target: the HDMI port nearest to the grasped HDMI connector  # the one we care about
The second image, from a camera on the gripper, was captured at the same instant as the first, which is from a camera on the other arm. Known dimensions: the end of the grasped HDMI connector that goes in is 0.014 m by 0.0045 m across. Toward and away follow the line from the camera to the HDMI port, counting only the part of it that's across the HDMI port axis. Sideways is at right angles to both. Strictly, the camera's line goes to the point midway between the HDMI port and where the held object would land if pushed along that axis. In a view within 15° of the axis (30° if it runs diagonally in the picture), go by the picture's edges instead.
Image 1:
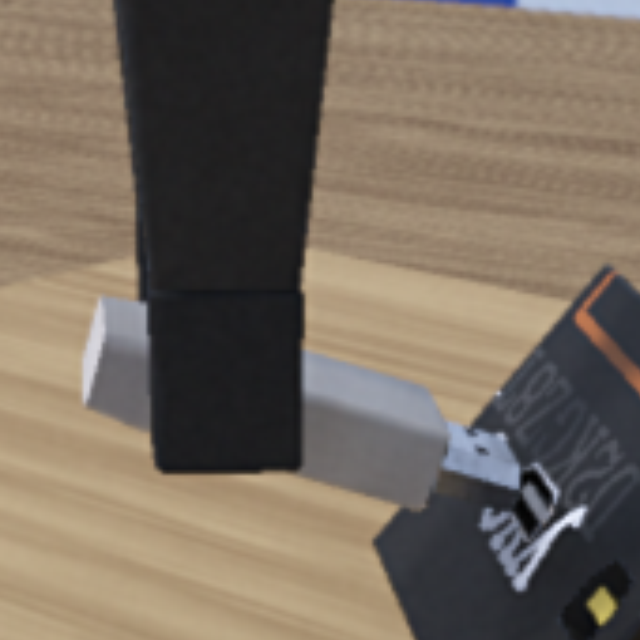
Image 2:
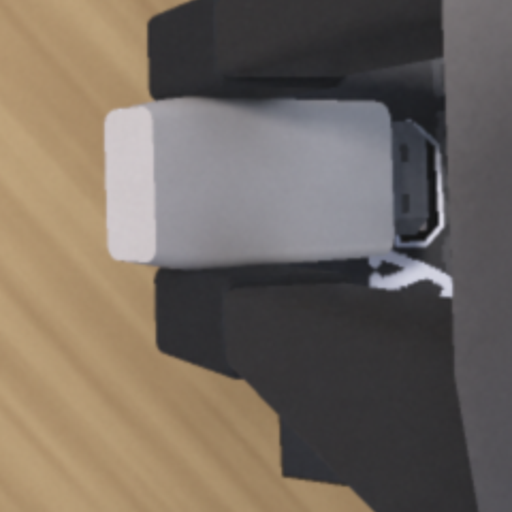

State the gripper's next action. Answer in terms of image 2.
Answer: Swing the grasped HDMI connector's tail end 22 degrees right, pivoting on its tip. Shift the grasped HDMI connector 1.1 mm down in the image. Then guide it straight in.

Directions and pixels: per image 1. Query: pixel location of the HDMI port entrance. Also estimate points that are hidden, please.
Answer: (530, 498)

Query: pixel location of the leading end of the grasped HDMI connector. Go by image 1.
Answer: (506, 472)

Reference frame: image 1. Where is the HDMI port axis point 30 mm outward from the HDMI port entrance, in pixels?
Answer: (312, 320)

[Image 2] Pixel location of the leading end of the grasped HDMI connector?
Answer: (412, 178)

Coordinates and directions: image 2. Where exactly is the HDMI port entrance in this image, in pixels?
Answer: (417, 186)

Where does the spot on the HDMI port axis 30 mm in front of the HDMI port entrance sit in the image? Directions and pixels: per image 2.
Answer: (336, 191)

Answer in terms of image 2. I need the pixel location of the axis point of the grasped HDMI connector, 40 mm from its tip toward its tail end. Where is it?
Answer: (163, 184)

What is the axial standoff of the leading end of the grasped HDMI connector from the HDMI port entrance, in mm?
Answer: 3.5 mm

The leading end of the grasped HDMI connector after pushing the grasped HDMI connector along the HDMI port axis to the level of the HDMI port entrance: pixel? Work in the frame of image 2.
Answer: (420, 177)

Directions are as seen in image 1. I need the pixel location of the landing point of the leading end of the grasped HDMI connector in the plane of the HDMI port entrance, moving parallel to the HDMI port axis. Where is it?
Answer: (530, 492)

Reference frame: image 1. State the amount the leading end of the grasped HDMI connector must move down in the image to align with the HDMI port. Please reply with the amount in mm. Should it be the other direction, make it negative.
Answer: +0.6

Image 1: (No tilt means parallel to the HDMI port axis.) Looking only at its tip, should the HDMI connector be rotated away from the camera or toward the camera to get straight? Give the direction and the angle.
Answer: Away from the camera, 3°

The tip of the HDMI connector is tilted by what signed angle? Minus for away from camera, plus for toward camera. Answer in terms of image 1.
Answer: +3°
